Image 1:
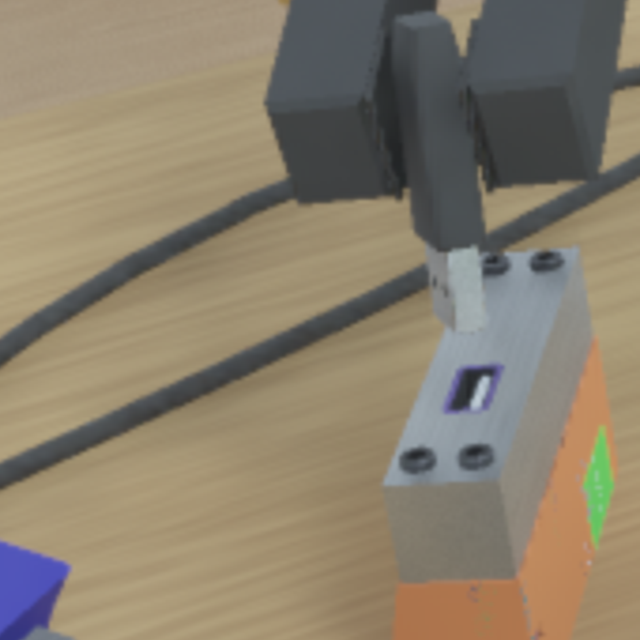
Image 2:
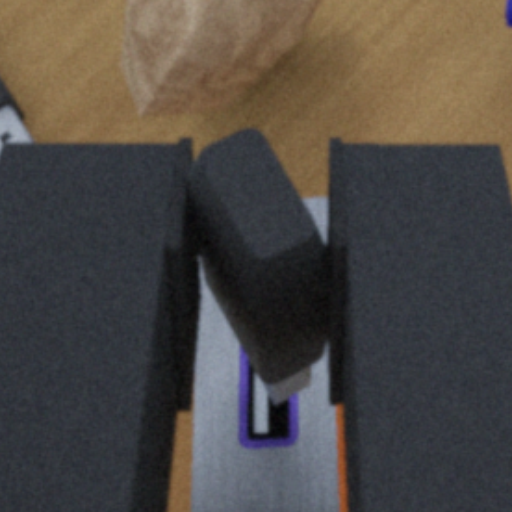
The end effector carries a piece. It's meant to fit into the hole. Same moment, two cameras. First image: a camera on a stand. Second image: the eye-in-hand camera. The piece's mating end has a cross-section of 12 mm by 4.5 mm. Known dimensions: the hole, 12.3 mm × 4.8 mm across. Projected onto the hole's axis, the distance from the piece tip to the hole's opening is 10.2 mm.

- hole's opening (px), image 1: (473, 388)
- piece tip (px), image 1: (461, 323)
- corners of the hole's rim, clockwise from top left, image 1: (463, 369), (497, 366), (482, 408), (448, 410)
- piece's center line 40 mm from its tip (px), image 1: (424, 36)
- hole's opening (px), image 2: (268, 389)
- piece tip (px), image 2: (267, 348)
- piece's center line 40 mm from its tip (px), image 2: (257, 202)
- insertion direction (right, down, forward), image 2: [-0.16, 0.59, 0.79]
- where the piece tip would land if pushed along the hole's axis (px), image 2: (268, 389)
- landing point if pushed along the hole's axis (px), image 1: (473, 388)
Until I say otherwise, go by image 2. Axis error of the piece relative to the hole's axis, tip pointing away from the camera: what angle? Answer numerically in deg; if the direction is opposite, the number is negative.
10
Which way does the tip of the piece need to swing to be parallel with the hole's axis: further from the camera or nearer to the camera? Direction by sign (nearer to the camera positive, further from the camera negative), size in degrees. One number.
10
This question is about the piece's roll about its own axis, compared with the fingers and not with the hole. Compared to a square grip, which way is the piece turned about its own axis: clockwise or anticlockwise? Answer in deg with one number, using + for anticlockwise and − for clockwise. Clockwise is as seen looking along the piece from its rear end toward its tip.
28
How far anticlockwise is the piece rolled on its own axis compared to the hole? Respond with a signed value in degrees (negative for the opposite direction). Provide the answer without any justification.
27
